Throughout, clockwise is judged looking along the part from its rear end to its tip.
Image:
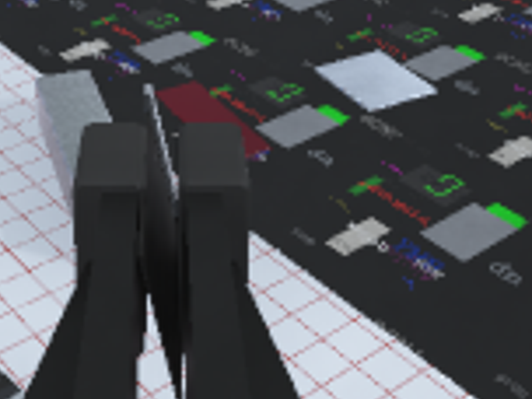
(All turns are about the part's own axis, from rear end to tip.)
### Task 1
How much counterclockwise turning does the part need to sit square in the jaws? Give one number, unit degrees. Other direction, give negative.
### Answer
-12
